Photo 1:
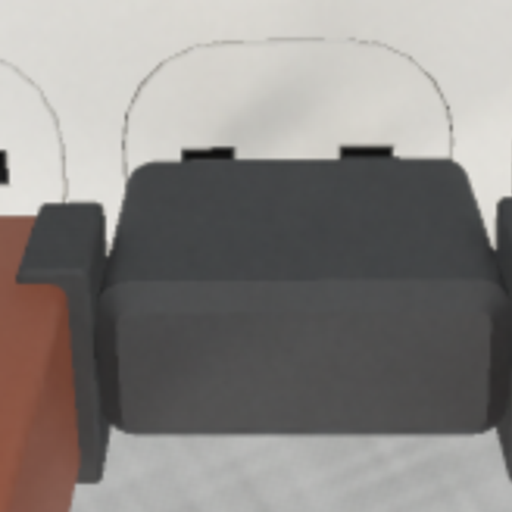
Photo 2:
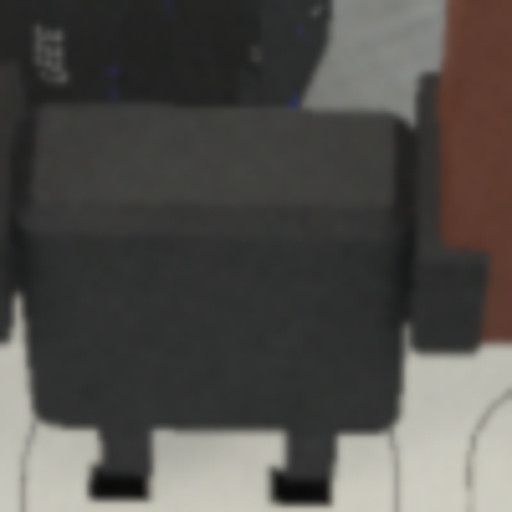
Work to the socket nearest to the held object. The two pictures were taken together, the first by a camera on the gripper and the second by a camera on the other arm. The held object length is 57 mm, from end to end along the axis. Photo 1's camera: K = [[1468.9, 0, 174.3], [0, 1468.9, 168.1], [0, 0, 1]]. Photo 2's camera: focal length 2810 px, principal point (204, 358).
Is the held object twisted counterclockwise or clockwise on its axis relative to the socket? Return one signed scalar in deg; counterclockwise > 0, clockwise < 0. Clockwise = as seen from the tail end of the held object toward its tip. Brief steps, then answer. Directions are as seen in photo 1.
Across its tip, its midline runs from (192, 171) to (398, 169)
Matched to the socket, that would run from (192, 171) to (398, 169)
So it's rolled about 0°
So: 0
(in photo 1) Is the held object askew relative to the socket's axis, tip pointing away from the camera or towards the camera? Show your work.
Tip at (295, 170)
50 mm back along its center line: (301, 340)
If it were straight, that would be at (303, 363)
The difference has a component of 22.7 px towards the camera
At about 8.07 px/mm, that's 22.7 / 8.07 = 2.8 mm
Its tail end leans asin(2.8 / 50) = 3° that way, so its tip points away from the camera
So: away
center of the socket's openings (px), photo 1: (286, 164)
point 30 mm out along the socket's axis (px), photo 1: (290, 265)
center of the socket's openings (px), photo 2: (209, 484)
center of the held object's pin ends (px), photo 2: (218, 465)
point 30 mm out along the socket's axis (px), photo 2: (207, 345)
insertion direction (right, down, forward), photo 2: [0.01, 0.56, 0.83]
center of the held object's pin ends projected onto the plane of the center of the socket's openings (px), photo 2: (219, 480)
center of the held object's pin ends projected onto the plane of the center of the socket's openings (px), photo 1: (294, 160)
